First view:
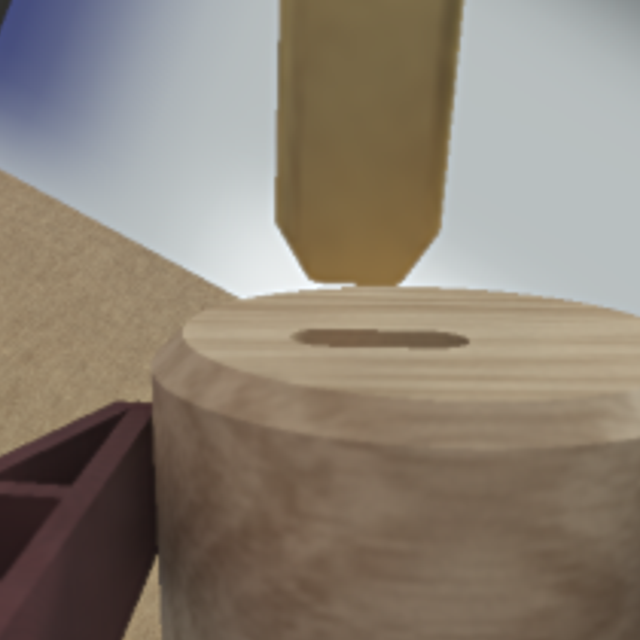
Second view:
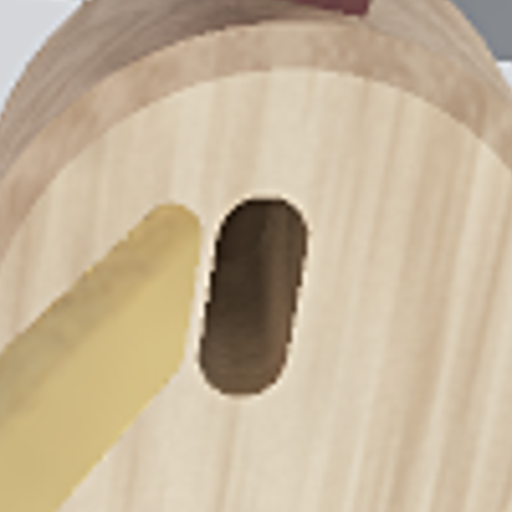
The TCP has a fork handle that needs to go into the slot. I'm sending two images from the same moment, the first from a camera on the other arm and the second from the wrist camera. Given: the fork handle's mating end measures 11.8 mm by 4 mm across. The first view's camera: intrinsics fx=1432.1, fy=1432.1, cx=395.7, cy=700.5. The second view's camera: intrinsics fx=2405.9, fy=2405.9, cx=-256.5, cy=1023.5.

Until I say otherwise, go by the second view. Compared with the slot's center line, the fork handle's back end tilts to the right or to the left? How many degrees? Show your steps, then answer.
Leading end at (178, 277)
30 mm back along its center line: (46, 416)
If it were straight, that would be at (185, 426)
The difference has a component of 137.5 px to the left
At about 17.72 px/mm, that's 137.5 / 17.72 = 7.8 mm
Its back end leans asin(7.8 / 30) = 15° that way, so its leading end points to the right
So: 15° left
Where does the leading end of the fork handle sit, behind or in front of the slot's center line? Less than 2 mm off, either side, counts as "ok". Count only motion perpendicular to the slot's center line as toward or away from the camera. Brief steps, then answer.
The second view: leading end at (178, 277), slot at (252, 298)
The first view: leading end at (354, 278), slot at (380, 338)
Let g be the gap along the axis, d the offset away from the second view's camera, and s the offset to the right in the second view
s ≈ -4.8 mm
In the second view it looks -2.3 mm out along the axis: 0.28 g + 0.96 d + 0.05 s = -2.3
In the first view it looks 4.2 mm out along the axis: 0.98 g + 0.07 d + 0.2 s = 4.2
Solving: g = 5.5 mm, d = -3.8 mm
So: in front
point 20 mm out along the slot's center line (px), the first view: (389, 55)
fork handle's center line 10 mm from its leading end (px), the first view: (363, 138)
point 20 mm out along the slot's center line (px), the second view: (264, 391)
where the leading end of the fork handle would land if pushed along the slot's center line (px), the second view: (177, 255)
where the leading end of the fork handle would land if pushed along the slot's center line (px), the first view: (352, 354)
